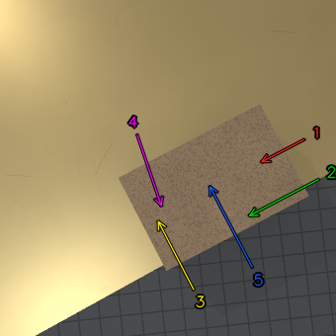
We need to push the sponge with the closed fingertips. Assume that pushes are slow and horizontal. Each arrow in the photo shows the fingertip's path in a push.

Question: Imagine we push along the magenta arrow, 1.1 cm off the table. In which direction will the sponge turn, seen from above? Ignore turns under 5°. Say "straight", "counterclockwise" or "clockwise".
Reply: counterclockwise
